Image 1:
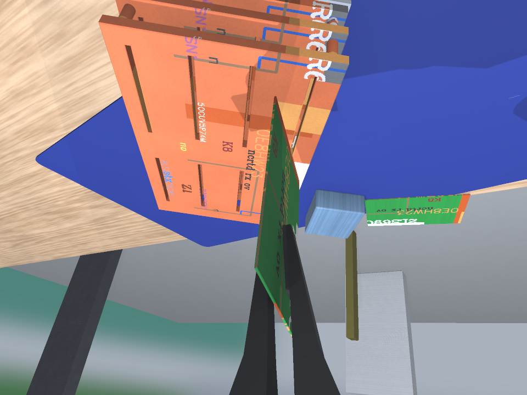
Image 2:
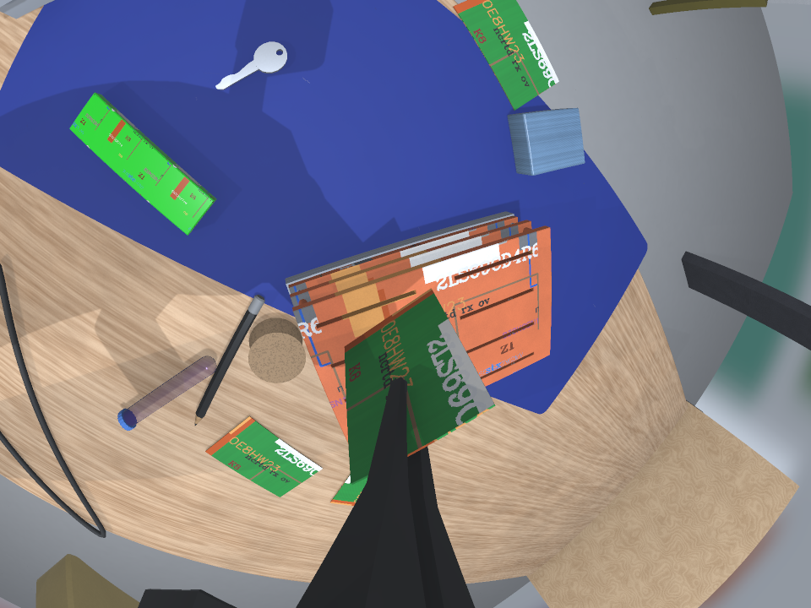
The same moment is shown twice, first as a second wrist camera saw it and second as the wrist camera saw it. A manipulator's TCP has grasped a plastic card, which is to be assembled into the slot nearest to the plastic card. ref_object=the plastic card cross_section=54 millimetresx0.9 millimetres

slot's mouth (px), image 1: (300,121)
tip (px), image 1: (288,143)
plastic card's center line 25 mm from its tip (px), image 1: (286,179)
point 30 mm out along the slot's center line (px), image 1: (296,172)
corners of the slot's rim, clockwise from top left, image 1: (311,76), (316,77), (292,155), (288,154)
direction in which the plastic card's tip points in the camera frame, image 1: [0.08, -0.74, 0.66]
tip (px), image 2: (387,318)
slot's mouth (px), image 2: (367,308)
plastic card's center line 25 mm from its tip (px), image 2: (393,345)
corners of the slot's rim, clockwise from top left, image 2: (316,324), (415,290), (416,293), (317,328)
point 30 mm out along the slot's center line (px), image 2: (385,335)
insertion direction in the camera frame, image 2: [-0.36, -0.38, 0.86]
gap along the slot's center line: 9.0 mm
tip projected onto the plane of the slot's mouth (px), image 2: (381,311)
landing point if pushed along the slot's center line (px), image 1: (289,129)

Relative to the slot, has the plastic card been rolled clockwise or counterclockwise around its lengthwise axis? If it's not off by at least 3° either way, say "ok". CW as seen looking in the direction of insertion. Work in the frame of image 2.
counterclockwise

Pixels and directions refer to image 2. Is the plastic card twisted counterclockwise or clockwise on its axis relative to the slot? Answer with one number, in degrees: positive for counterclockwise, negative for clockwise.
23

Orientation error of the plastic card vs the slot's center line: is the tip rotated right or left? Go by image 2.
right

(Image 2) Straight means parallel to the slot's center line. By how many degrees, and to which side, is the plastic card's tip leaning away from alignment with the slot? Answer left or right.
12 degrees, right

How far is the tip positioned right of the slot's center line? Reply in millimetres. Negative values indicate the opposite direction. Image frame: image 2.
7.7

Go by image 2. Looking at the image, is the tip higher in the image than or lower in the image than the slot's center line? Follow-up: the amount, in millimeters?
2.8 mm lower

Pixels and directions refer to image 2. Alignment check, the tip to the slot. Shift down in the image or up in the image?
up

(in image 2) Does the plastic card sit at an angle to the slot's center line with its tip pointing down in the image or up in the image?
up

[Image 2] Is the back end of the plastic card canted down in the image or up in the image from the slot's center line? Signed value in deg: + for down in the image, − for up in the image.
2
